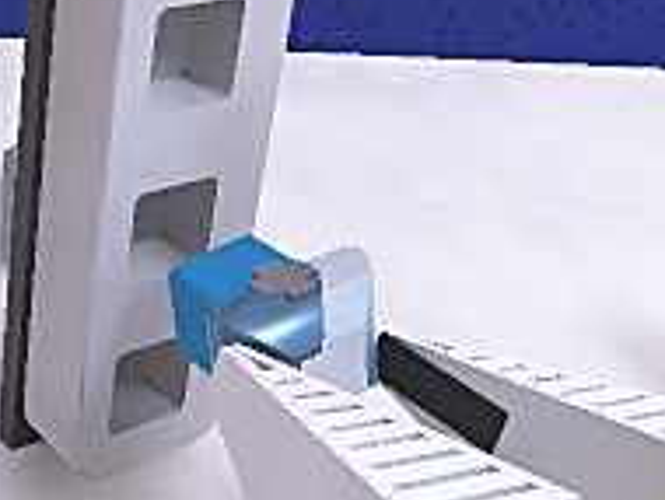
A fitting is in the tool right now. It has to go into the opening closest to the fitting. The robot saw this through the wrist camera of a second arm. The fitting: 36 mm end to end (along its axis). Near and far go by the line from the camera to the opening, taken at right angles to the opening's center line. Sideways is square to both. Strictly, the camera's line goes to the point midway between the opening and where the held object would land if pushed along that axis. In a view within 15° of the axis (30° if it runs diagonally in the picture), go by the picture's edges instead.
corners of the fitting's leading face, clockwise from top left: (167, 269), (250, 232), (258, 315), (178, 352)
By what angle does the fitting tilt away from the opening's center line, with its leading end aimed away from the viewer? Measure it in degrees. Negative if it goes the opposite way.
8
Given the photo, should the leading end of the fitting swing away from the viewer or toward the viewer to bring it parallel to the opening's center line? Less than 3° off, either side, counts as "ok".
toward
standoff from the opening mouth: 11.5 mm
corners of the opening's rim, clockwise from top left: (135, 195), (219, 174), (205, 265), (124, 289)
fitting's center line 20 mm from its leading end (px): (275, 334)
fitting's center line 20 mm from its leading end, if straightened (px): (281, 340)
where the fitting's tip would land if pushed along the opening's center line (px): (178, 268)
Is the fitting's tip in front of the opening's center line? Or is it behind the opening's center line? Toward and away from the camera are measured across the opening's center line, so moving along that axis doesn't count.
behind
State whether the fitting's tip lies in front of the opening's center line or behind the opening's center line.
behind
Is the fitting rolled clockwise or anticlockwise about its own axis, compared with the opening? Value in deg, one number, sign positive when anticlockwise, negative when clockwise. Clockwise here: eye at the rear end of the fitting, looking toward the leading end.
12
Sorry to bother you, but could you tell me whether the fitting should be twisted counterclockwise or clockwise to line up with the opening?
Clockwise
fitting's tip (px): (214, 293)
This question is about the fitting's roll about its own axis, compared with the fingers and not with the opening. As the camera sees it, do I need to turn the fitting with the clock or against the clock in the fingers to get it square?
with
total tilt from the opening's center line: 8°
